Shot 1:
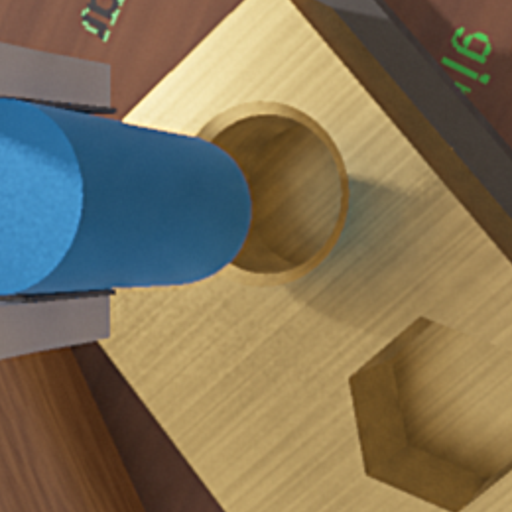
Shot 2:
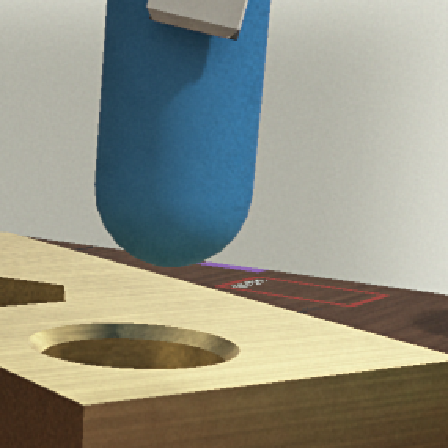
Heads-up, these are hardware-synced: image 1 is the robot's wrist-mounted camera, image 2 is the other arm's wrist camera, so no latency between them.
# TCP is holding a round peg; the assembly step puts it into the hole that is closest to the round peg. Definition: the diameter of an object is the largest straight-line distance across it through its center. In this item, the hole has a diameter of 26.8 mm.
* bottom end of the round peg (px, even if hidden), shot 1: (208, 212)
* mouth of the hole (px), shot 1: (260, 194)
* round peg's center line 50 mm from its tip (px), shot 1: (22, 198)
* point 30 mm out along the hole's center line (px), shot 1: (182, 192)
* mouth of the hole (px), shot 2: (133, 344)
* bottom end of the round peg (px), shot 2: (167, 264)
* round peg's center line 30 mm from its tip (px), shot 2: (183, 55)
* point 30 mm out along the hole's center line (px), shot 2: (142, 137)
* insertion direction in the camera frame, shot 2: [-0.03, 0.98, 0.19]
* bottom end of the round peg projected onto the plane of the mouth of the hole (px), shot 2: (163, 342)
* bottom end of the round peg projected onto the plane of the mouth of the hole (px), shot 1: (237, 211)
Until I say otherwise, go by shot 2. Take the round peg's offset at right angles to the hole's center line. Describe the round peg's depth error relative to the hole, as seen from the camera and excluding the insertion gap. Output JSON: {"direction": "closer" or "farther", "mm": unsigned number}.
{"direction": "farther", "mm": 2}
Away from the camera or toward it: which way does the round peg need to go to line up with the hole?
toward
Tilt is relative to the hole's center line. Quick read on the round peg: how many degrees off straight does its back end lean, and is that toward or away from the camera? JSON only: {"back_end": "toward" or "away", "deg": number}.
{"back_end": "toward", "deg": 2.4}
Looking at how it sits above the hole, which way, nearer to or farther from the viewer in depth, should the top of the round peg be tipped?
Away from the viewer
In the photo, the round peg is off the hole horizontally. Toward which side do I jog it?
The left side
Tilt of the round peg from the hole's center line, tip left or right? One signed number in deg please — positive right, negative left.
-1.7
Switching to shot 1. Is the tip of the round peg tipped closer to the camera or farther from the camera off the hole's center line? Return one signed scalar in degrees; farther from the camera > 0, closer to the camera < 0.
-2.0
